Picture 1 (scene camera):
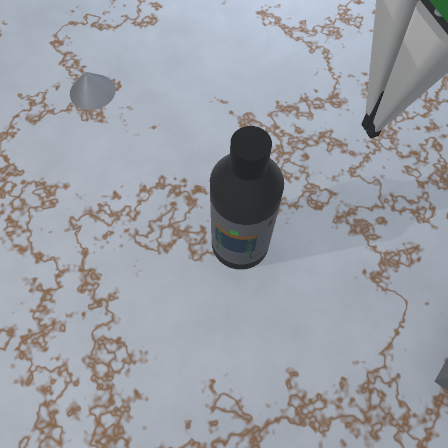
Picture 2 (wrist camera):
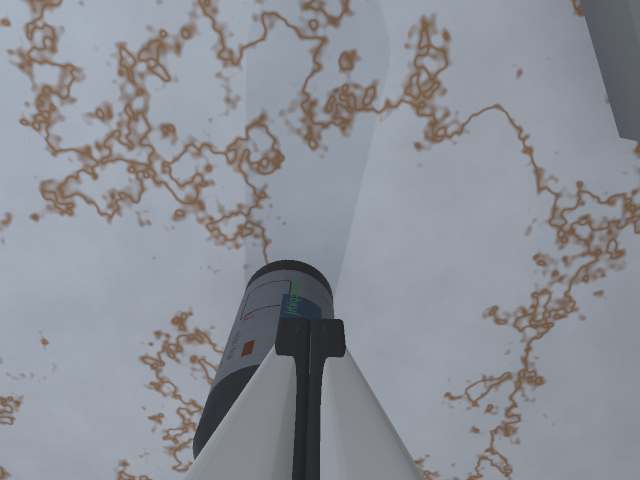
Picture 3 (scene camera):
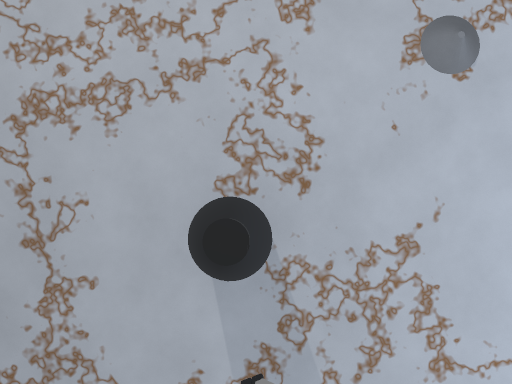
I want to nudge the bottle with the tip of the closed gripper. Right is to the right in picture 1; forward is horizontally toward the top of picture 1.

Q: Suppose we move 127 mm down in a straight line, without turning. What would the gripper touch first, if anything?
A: Nothing
